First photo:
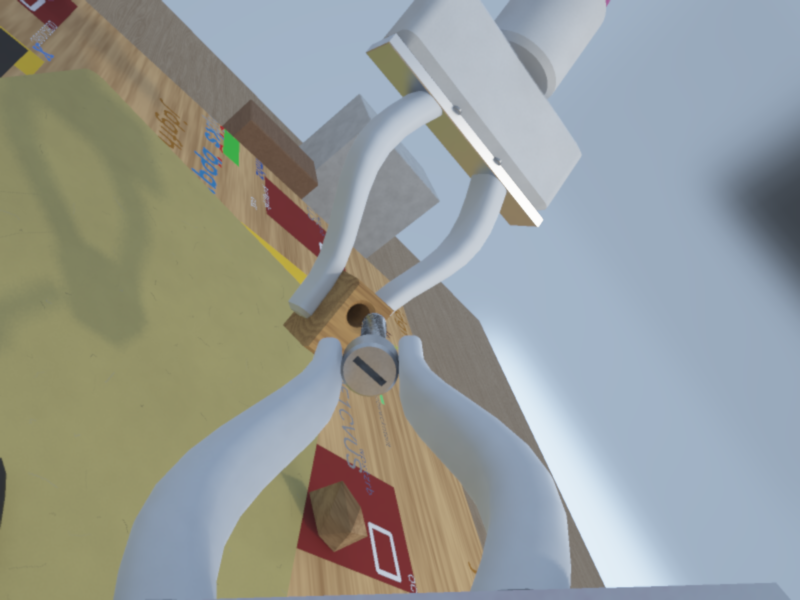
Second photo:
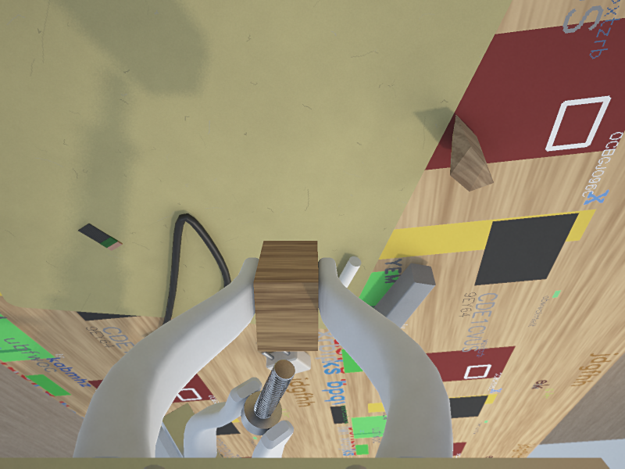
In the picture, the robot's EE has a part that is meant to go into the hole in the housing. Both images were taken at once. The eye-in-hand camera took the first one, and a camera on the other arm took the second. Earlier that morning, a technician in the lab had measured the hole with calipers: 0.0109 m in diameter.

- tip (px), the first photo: (374, 324)
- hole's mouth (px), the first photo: (360, 316)
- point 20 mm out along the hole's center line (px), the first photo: (379, 330)
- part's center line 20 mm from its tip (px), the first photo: (372, 341)
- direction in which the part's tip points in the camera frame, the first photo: [-0.01, -0.28, 0.96]
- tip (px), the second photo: (284, 369)
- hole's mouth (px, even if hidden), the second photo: (288, 335)
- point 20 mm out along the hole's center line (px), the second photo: (289, 373)
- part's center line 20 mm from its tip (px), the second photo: (273, 391)
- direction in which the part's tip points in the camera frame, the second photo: [0.31, -0.70, -0.64]
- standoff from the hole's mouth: 17 mm
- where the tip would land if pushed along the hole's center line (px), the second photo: (283, 336)
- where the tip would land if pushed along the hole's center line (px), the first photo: (357, 313)
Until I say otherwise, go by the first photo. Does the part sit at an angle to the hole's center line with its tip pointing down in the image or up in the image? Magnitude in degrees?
0°
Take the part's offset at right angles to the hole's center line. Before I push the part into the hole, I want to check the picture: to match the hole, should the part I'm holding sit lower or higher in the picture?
lower
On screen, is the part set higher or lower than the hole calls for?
higher
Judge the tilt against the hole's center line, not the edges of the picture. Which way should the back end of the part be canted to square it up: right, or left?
It should be canted right.
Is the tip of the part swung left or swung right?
It's swung right.
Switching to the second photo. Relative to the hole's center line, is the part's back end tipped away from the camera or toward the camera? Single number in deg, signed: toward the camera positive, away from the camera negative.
-20
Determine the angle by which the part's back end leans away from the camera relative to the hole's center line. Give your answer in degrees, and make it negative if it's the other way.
20
